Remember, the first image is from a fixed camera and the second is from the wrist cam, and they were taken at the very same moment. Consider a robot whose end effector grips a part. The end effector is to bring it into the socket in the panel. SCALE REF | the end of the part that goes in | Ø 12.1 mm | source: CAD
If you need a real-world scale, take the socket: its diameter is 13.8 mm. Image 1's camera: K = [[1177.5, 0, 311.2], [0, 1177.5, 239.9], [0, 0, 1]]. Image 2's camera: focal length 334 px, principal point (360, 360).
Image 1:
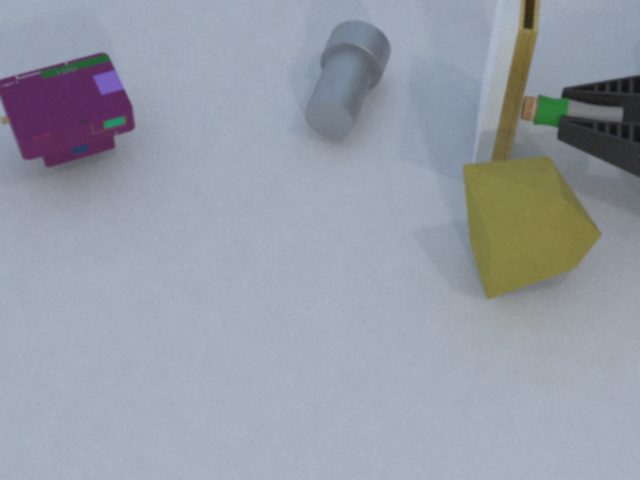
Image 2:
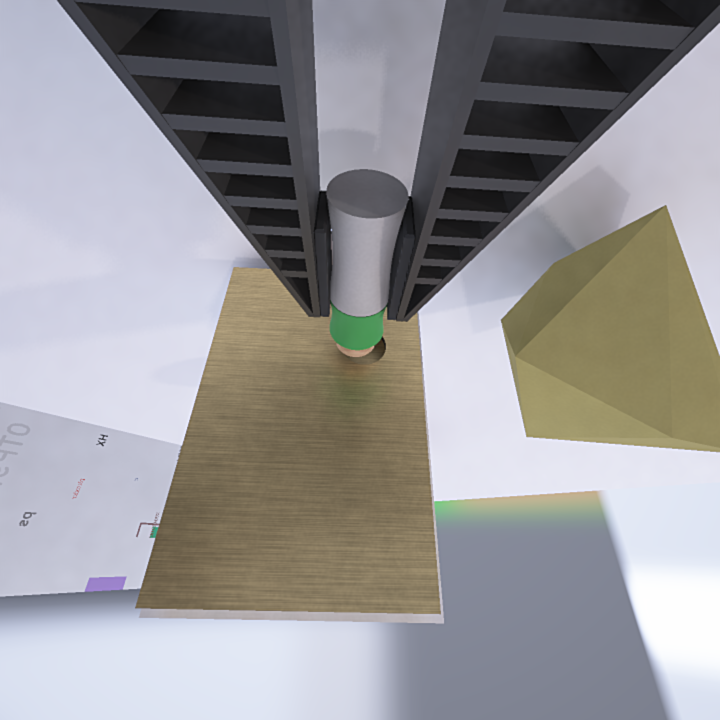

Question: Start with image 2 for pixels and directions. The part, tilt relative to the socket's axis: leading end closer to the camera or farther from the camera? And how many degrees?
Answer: Closer, 1°

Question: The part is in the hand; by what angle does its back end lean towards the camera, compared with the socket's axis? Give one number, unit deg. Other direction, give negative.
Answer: -1

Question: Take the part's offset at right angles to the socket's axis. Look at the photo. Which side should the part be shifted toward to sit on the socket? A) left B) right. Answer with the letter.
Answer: B

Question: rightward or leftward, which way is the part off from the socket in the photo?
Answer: leftward

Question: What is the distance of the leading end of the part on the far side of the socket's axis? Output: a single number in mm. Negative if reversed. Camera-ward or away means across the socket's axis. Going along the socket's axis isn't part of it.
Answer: -1

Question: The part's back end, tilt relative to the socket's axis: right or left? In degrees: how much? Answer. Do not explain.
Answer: 0°

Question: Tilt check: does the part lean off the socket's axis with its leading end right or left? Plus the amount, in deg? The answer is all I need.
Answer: 0°
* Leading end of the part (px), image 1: (522, 107)
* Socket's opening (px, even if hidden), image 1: (516, 111)
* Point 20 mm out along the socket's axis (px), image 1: (557, 116)
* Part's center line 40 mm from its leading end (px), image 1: (603, 120)
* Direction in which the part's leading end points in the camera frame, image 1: [-0.98, -0.16, 0.07]
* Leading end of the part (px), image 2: (355, 340)
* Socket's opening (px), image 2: (364, 345)
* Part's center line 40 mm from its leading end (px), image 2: (364, 228)
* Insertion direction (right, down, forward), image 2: [-0.05, 0.50, 0.87]
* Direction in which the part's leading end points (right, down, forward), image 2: [-0.06, 0.52, 0.85]
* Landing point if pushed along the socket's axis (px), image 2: (355, 346)
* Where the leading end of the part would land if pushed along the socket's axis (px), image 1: (517, 106)
